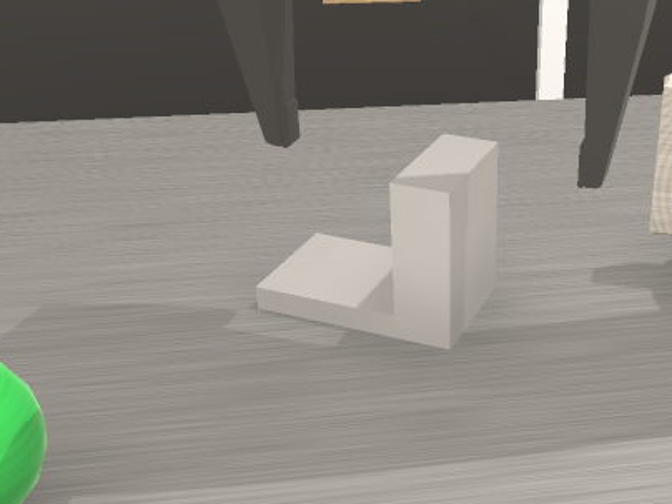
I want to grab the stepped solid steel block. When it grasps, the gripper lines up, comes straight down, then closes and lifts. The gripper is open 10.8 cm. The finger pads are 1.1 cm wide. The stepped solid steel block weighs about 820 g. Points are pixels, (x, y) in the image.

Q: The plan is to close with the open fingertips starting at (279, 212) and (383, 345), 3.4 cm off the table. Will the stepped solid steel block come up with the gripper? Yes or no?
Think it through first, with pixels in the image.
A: Way in: clear.
Between the pads: nothing. They close 1.9 cm to the side of it.
Answer: No
